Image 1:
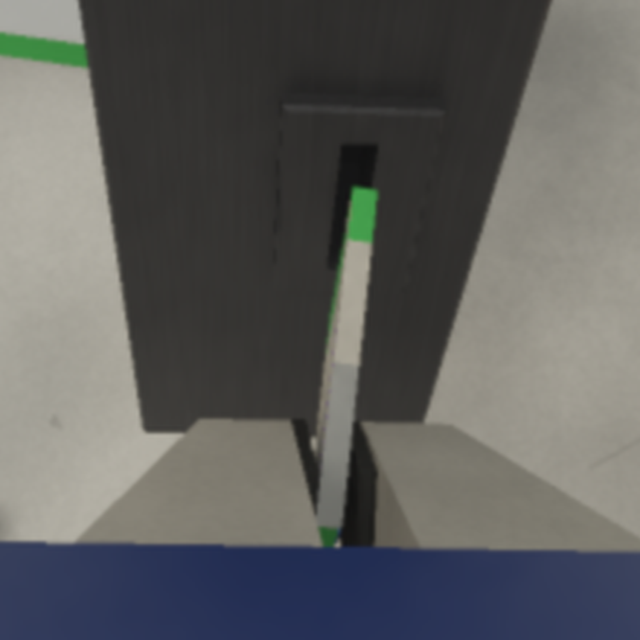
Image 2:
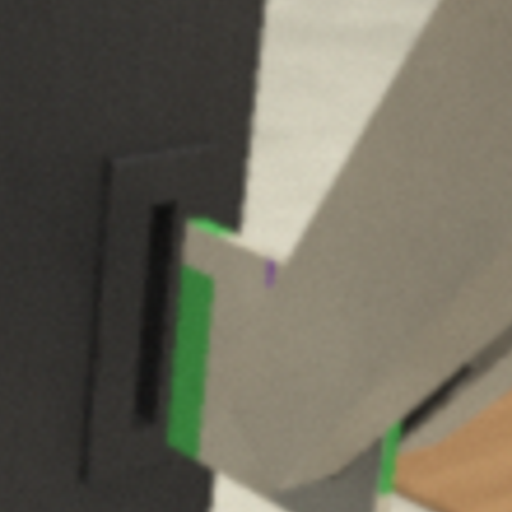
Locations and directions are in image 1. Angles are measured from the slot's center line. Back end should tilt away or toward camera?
away
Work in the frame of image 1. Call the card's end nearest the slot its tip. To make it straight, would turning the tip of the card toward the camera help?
Yes
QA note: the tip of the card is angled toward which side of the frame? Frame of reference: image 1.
Right
